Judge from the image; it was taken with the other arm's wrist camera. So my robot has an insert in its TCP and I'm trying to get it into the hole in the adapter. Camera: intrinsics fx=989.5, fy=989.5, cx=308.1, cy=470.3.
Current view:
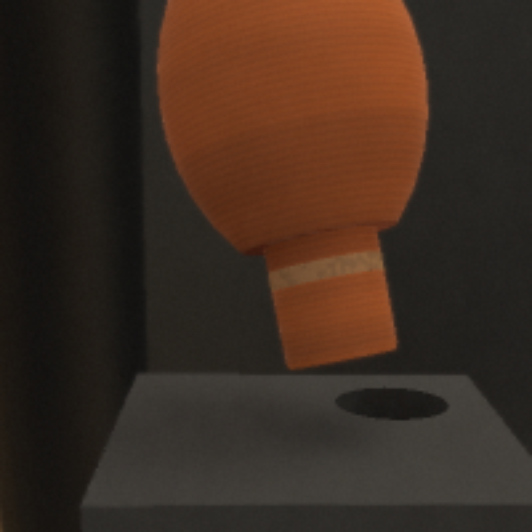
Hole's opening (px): (391, 402)
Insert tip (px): (342, 359)
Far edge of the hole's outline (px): (391, 387)
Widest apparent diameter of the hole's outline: 113 px
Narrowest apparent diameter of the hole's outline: 32 px
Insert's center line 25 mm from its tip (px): (282, 43)
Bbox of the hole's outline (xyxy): [335, 387, 448, 419]
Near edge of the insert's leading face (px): (338, 361)
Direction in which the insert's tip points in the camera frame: [0.19, 0.97, 0.13]
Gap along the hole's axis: 6 mm
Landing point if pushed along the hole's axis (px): (340, 432)
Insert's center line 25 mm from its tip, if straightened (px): (353, 23)

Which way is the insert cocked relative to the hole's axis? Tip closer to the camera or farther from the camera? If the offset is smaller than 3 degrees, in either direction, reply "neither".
Closer

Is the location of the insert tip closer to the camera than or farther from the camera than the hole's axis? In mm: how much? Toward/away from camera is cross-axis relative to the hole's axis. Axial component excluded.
Closer, 9 mm

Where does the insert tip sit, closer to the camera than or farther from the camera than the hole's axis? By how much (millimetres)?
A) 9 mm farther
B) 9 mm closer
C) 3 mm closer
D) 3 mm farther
B
